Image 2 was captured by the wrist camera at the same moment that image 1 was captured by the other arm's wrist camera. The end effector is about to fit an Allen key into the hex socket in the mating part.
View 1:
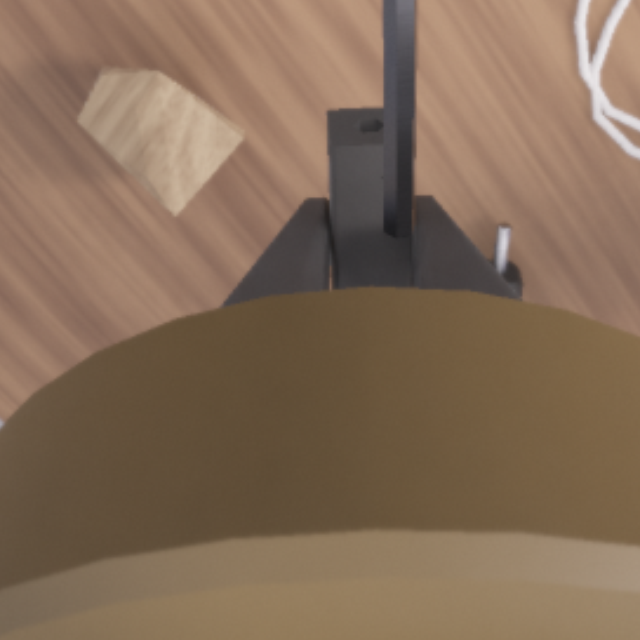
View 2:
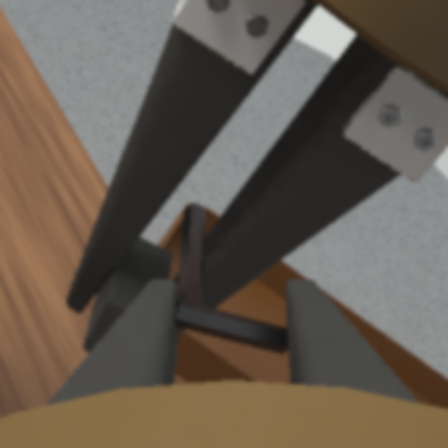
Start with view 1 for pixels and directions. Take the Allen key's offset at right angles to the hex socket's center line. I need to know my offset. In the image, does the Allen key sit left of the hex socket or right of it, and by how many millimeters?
Right of it, 4.2 mm
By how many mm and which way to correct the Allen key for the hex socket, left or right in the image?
4.2 mm left
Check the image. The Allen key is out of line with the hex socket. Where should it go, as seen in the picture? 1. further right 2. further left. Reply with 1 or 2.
2
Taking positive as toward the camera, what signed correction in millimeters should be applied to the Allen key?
-31.1 mm
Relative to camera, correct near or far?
Far
